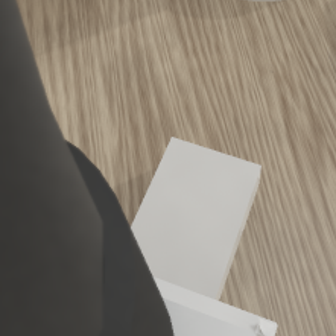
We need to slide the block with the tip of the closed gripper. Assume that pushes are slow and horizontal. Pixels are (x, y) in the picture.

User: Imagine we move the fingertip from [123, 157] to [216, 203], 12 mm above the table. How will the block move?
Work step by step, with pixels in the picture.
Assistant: In the picture, it goes mostly right.
The center of mass is at [190, 227].
The push's line passes above the center of mass.
Pushing right, above the center of mass, turns it clockwise.
Answer: It slides, and turns clockwise by about 45° (seen from above).
